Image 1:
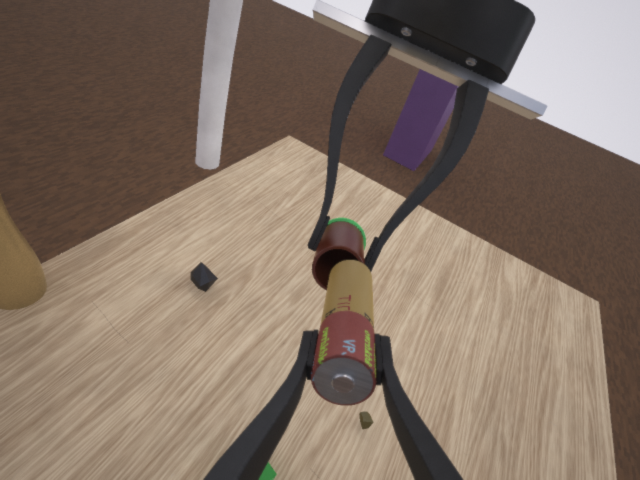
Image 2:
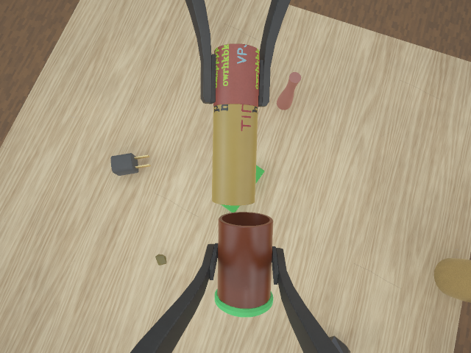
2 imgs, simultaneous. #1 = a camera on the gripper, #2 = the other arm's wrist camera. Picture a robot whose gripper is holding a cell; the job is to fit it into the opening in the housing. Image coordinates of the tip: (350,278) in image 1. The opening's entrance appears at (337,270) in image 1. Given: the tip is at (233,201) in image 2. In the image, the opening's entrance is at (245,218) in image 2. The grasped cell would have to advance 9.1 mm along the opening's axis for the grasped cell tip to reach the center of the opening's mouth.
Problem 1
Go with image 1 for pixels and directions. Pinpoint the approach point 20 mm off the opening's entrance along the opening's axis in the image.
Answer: (335,288)
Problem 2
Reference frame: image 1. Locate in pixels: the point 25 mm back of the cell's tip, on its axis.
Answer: (348,306)
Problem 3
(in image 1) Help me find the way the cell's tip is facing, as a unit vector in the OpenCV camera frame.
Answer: [0.12, -0.38, 0.92]
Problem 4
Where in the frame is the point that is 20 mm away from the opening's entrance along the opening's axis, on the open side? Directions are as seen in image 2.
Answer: (246,178)
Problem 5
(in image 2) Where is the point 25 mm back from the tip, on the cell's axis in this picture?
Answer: (234,149)
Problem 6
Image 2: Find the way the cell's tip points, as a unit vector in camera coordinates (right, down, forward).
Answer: [-0.02, 0.99, 0.11]
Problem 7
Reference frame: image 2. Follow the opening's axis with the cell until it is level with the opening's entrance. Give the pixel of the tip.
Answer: (233,219)
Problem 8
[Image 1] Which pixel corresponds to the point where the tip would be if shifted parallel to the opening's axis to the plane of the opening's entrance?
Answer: (351,270)
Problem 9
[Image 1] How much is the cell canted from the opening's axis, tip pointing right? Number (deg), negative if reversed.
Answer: 1
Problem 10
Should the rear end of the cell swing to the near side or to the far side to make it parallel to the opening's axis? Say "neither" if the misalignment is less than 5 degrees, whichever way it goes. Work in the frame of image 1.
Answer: neither
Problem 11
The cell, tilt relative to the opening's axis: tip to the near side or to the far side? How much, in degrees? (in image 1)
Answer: 1 degree to the near side
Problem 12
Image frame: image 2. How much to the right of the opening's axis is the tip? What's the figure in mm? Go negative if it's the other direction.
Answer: -6.3
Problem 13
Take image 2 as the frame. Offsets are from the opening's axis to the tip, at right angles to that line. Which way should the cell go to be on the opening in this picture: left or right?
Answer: right
